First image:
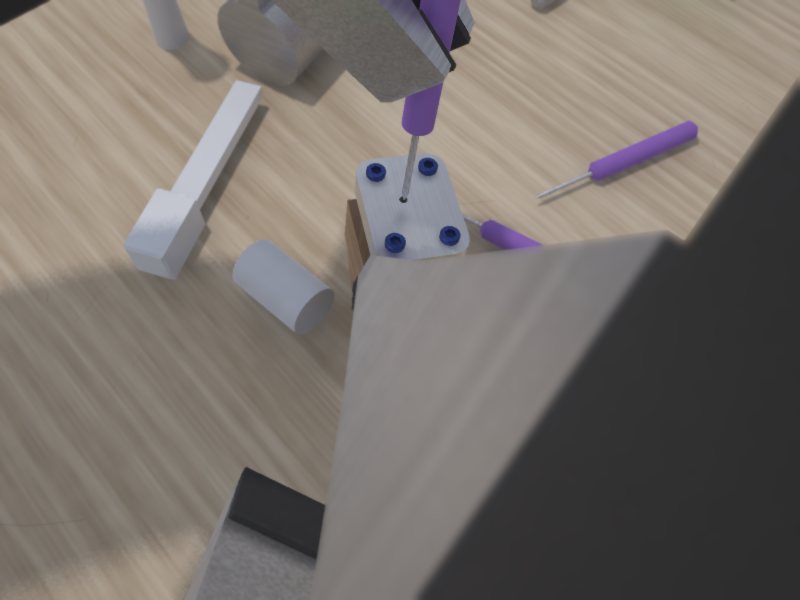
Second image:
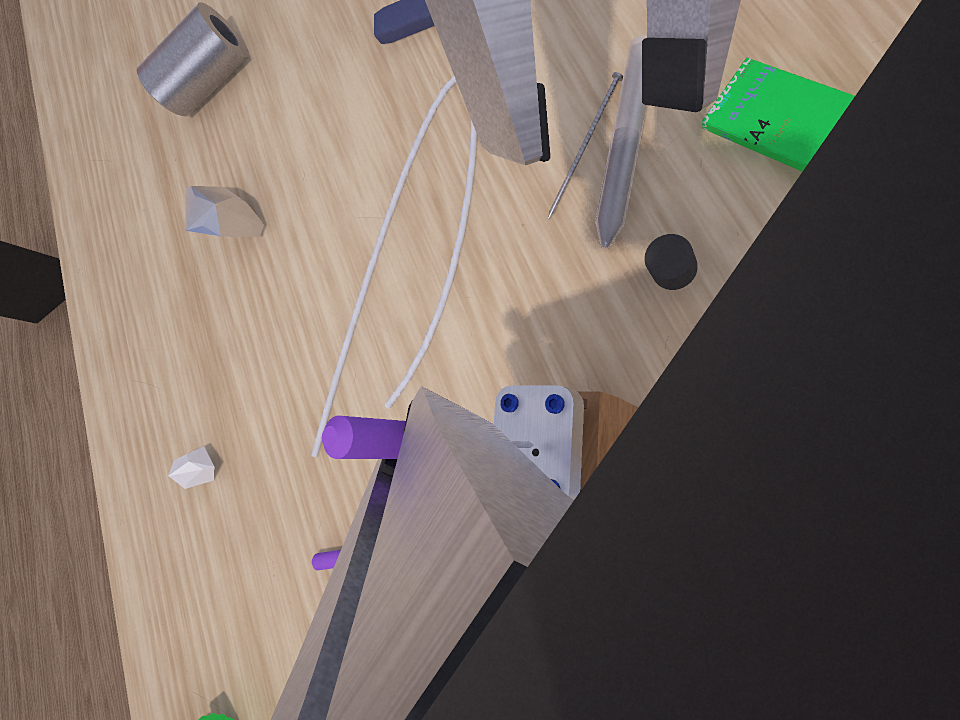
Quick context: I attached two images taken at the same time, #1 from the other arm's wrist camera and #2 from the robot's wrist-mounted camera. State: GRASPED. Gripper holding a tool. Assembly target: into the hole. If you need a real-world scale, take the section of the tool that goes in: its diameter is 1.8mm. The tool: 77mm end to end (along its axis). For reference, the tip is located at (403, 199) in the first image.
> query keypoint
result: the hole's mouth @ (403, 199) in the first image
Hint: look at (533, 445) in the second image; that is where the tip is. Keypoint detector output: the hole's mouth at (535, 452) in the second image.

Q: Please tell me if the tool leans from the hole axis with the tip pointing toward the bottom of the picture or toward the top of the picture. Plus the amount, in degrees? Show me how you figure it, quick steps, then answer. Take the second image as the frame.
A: Tip at (533, 445)
50 mm back along its center line: (423, 440)
If it were straight, that would be at (426, 433)
The difference has a component of 7.3 px toward the bottom of the picture
At about 4.63 px/mm, that's 7.3 / 4.63 = 1.6 mm
Its back end leans asin(1.6 / 50) = 2° that way, so its tip points toward the top of the picture
=> Up, 2°
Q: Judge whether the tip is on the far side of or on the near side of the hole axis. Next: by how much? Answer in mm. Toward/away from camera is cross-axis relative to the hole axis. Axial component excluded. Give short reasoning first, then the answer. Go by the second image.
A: The second image: tip at (533, 445), hole at (535, 452)
The first image: tip at (403, 199), hole at (403, 199)
Let g be the gap along the axis, d the offset away from the second image's camera, and s the offset downward in the second image
s ≈ -2.0 mm
In the second image it looks 0.7 mm out along the axis: 0.46 g + 0.89 d + 0.01 s = 0.7
In the first image it looks 0.1 mm across the axis (right is positive): 0.94 d - 0.34 s = 0.1
Solving: g = 2.8 mm, d = -0.6 mm
=> Near side, 0.6 mm
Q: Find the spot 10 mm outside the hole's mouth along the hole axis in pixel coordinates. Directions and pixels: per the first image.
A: (407, 176)
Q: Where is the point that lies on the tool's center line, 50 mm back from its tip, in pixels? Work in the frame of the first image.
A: (431, 49)
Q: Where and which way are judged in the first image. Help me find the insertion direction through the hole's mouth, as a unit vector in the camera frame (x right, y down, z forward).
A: [-0.11, 0.51, 0.85]
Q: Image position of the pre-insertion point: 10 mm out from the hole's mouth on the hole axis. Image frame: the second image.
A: (518, 451)
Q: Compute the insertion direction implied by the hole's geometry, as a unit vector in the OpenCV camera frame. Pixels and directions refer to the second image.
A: [0.54, 0.17, 0.82]
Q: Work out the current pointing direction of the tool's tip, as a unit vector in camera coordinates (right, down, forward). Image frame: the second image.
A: [0.55, 0.14, 0.82]
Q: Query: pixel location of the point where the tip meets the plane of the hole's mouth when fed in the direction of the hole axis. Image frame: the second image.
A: (537, 445)
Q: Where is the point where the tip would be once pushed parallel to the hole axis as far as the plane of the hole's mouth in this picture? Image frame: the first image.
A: (402, 205)
